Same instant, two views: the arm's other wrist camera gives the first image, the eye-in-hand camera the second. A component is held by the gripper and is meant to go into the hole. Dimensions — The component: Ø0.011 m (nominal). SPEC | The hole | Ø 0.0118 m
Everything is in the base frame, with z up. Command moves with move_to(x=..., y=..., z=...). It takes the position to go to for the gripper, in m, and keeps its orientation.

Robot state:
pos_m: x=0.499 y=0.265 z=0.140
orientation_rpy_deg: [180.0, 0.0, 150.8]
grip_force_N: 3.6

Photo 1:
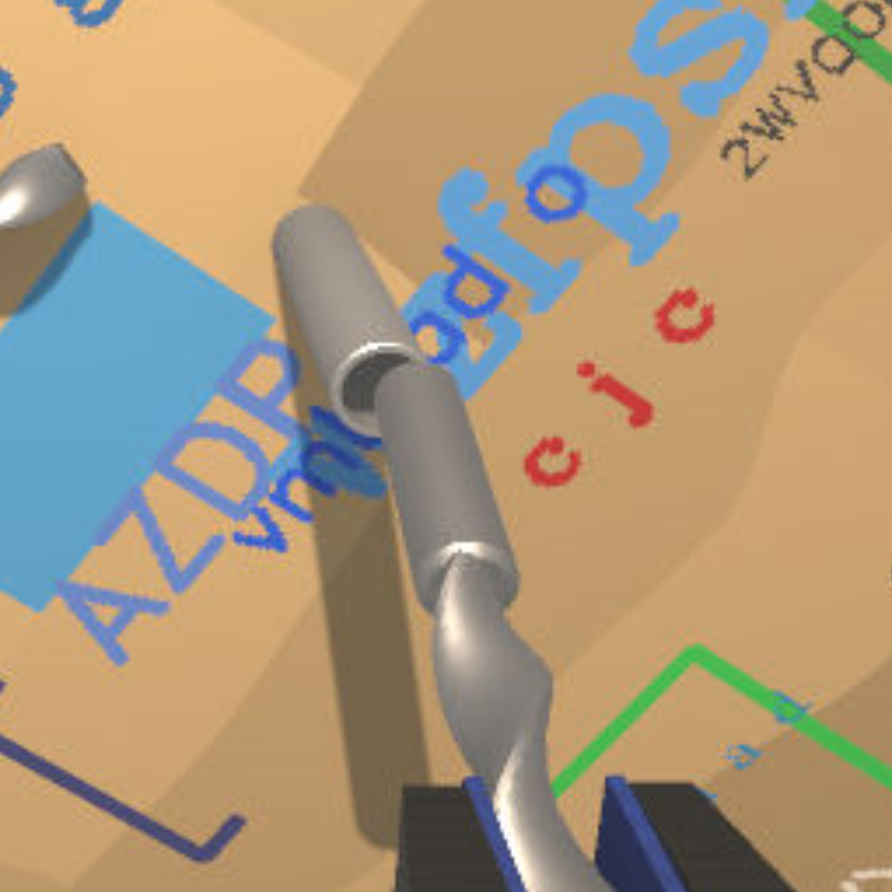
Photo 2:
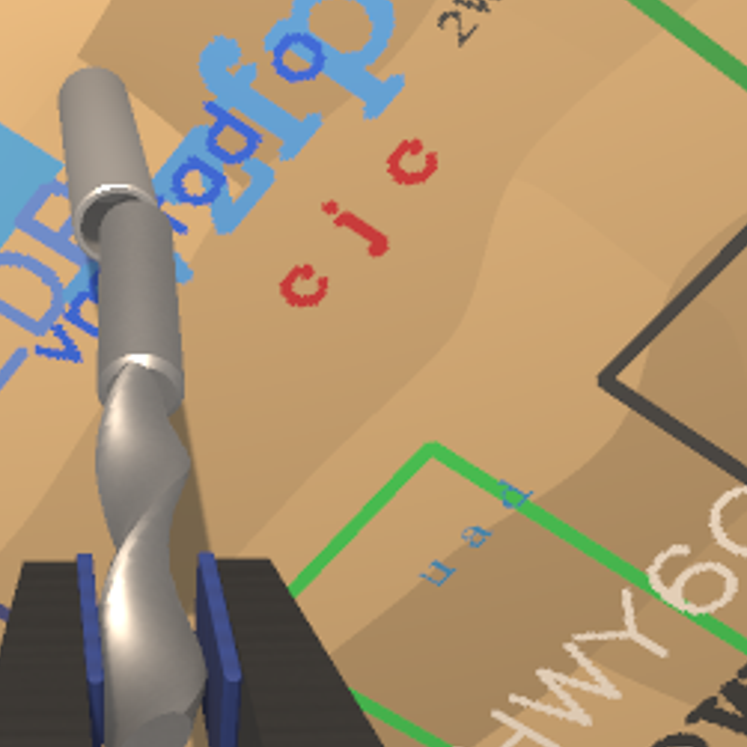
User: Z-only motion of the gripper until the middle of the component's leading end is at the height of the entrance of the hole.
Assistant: move_to(x=0.499, y=0.265, z=0.131)
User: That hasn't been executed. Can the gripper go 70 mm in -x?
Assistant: move_to(x=0.429, y=0.265, z=0.140)
